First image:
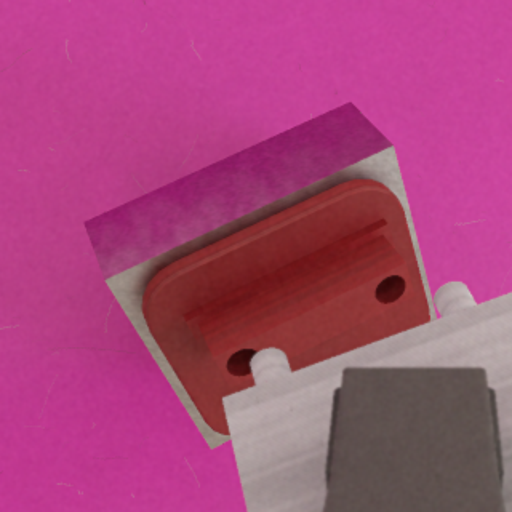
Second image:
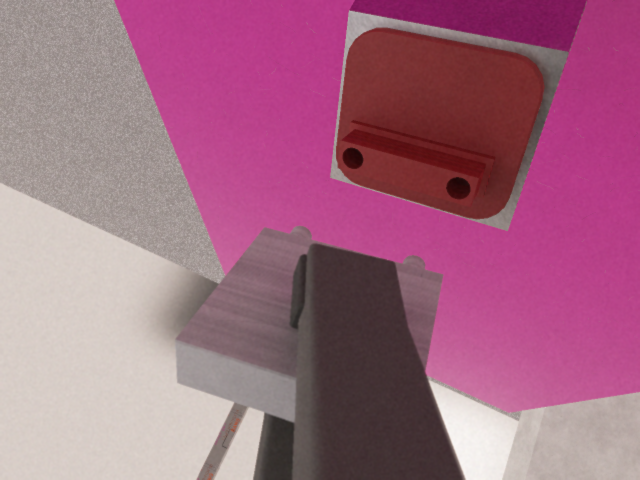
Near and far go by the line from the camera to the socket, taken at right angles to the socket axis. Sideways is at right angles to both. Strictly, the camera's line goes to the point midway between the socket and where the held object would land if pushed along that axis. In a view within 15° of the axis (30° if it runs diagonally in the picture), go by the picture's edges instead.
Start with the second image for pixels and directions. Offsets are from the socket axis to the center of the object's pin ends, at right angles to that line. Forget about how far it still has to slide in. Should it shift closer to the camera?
Yes
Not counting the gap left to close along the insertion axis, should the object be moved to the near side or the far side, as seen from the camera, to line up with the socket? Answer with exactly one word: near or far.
near
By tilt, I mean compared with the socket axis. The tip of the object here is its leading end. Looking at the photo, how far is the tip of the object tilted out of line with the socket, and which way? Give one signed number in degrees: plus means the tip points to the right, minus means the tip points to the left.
-7°
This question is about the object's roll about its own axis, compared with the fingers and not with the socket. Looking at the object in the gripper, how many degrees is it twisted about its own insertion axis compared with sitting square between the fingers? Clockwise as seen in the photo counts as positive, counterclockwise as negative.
-12°
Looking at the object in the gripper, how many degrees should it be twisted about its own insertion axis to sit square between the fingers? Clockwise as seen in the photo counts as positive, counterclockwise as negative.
12°
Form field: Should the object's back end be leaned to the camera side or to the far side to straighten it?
The back end should be leaned 5° to the far side.
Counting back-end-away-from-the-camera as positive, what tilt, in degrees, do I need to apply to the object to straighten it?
5 degrees
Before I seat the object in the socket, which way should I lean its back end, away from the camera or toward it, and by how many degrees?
Away from the camera, by 5 degrees.
